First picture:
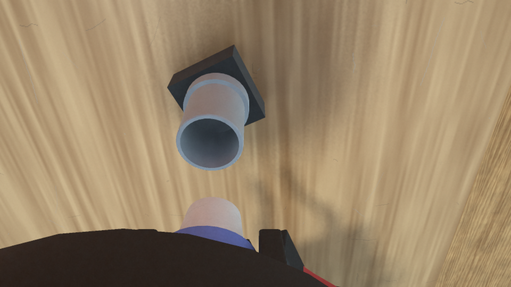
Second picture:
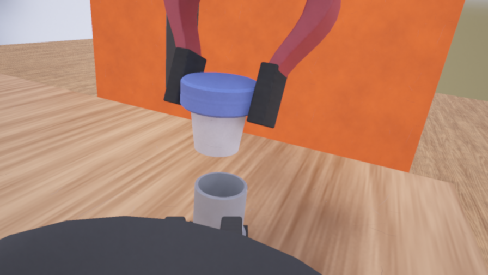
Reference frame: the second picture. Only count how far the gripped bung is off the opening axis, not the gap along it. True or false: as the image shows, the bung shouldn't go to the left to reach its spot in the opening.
True
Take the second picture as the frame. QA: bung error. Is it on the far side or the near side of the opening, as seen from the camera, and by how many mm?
Near side, 13.7 mm
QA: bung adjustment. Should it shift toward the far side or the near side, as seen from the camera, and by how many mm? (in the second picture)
Far side, 13.7 mm
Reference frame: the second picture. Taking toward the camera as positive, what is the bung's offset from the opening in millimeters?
13.7 mm
